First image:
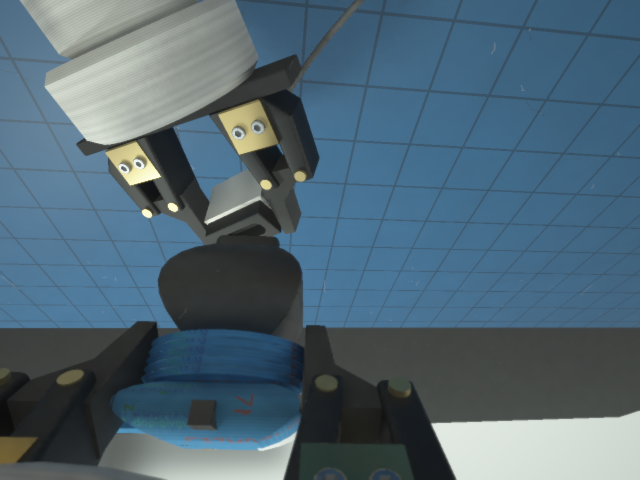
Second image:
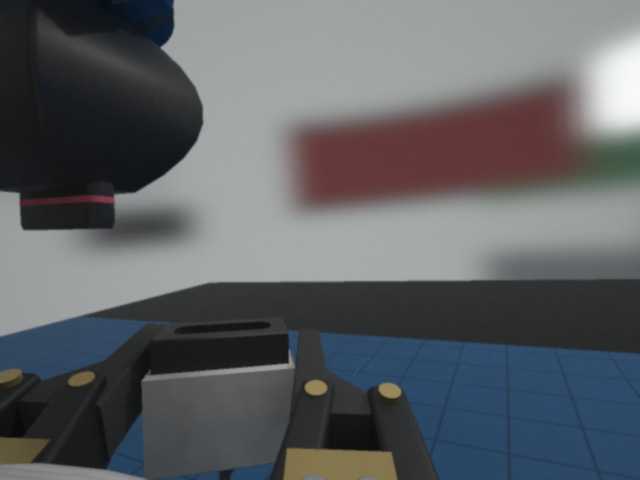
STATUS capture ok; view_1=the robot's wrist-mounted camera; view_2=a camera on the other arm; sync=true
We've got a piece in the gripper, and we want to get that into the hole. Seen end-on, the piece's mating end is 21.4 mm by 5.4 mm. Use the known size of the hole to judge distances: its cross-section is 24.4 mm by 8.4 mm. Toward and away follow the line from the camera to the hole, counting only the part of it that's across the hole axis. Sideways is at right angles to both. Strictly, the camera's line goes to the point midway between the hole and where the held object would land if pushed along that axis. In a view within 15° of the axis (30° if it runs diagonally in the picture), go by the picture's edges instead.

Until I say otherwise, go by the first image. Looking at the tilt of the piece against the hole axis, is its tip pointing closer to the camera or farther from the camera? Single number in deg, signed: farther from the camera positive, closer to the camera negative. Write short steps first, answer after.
Tip at (249, 240)
50 mm back along its center line: (225, 392)
If it were straight, that would be at (225, 392)
The difference has a component of 0.0 px closer to the camera
At about 0.87 px/mm, that's 0.0 / 0.87 = 0.0 mm
Its tail end leans asin(0.0 / 50) = 0° that way
Final answer: 0
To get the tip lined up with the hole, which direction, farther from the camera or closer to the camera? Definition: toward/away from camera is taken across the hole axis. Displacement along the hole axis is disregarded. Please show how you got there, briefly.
The first image: tip at (249, 240), hole at (242, 235)
The second image: tip at (66, 229), hole at (223, 327)
Let g be the gap along the axis, d the offset away from the first image's camera, and s the offset to the right in the first image
s ≈ 2.7 mm
In the first image it looks 1.3 mm out along the axis: 0.81 g + 0.58 d - 0.01 s = 1.3
In the second image it looks -28.0 mm across the axis (right is positive): 0.78 d - 0.63 s = -28.0
Solving: g = 25.8 mm, d = -33.7 mm
Final answer: Farther
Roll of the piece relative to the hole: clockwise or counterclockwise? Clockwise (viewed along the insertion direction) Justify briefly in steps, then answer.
Across its tip, its midline runs from (219, 239) to (278, 240)
Matched to the hole, that would run from (227, 248) to (272, 230)
So it's rolled about 34° clockwise
Final answer: Clockwise
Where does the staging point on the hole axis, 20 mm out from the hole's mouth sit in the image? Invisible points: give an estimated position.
(236, 272)
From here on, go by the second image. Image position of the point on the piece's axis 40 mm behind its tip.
(58, 11)
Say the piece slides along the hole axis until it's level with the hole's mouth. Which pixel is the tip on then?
(71, 364)
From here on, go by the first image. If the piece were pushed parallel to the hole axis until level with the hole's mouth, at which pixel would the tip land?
(257, 186)
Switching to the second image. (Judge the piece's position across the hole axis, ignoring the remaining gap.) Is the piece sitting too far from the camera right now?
No
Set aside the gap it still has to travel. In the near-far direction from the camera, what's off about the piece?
It's too near the camera.
